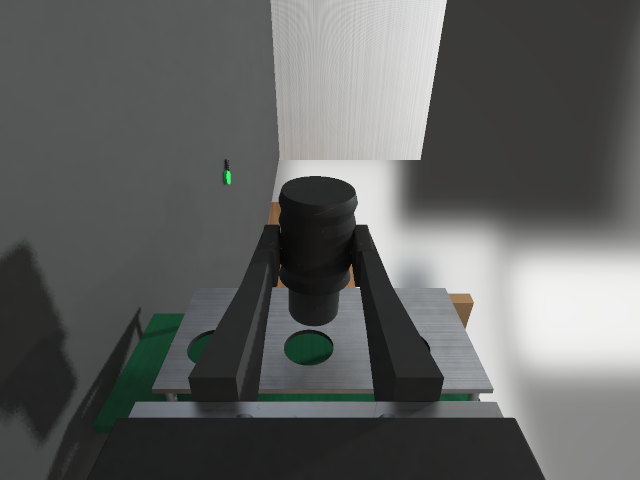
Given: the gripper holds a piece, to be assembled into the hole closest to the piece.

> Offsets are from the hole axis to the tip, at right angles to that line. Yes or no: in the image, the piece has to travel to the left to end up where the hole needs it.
Yes
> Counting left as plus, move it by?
2.5 mm
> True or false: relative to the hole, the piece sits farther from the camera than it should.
True
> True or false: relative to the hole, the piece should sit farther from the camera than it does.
False
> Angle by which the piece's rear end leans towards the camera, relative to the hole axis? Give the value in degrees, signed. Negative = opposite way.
1
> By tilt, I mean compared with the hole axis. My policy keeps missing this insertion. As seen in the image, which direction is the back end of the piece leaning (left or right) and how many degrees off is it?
Right, 2 degrees
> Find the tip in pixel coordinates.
(313, 310)
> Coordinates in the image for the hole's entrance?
(308, 346)
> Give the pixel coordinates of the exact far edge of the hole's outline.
(308, 329)
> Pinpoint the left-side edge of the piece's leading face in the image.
(289, 309)
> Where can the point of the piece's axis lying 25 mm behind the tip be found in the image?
(315, 270)
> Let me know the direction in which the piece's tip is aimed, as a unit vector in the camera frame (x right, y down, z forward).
[-0.04, 0.87, 0.49]
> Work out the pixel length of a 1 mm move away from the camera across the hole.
1.4
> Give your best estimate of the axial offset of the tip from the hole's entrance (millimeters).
20.1
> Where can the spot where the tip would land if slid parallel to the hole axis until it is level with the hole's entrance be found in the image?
(313, 339)
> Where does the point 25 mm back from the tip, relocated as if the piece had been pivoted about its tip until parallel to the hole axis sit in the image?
(313, 269)
